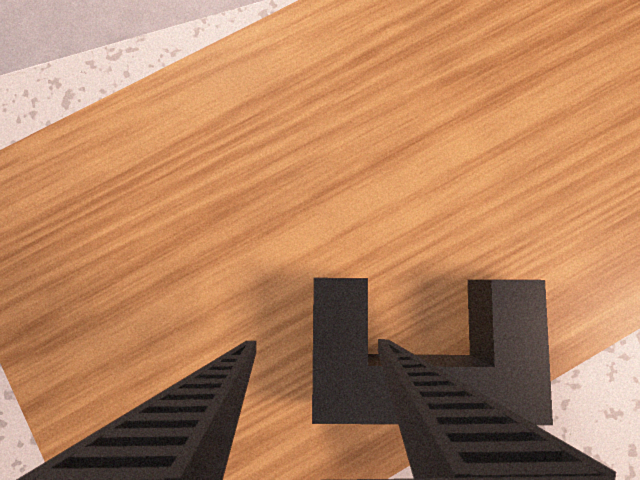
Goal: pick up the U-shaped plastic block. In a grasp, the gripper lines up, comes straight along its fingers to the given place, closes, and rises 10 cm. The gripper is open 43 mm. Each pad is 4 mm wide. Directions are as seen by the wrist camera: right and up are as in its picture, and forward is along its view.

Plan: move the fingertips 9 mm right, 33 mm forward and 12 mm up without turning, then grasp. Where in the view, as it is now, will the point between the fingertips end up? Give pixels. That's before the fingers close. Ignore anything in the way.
(337, 297)

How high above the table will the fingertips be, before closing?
30 mm

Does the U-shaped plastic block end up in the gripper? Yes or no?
No
